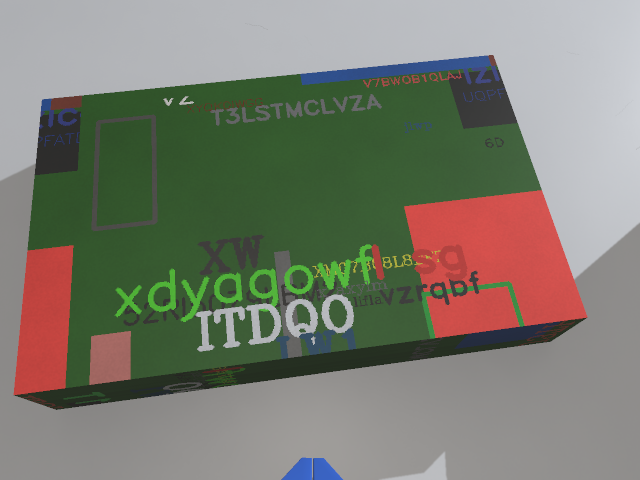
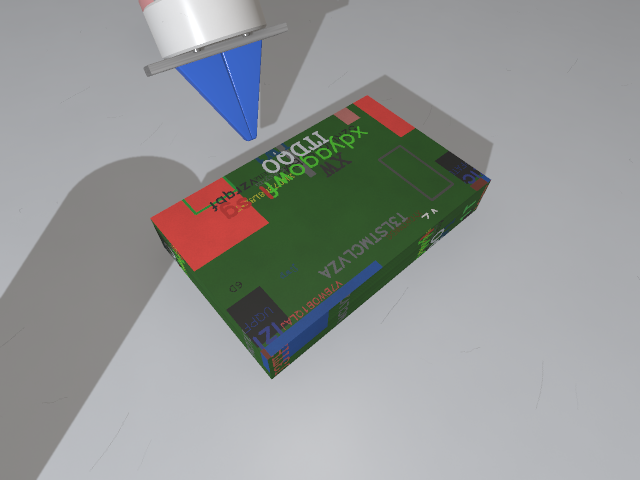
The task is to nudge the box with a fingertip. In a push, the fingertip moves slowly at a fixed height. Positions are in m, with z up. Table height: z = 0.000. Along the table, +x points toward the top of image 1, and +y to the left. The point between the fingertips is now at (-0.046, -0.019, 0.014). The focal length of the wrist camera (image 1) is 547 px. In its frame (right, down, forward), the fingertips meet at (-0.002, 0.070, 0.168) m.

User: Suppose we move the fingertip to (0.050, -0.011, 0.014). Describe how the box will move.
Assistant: It slides along with almost no turn.

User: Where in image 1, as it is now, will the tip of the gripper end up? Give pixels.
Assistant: (295, 196)

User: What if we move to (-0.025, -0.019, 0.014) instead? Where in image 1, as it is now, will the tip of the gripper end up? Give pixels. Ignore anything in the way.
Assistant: (312, 400)

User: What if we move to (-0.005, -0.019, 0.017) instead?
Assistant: (313, 335)

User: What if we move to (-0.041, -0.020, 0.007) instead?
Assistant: (318, 453)
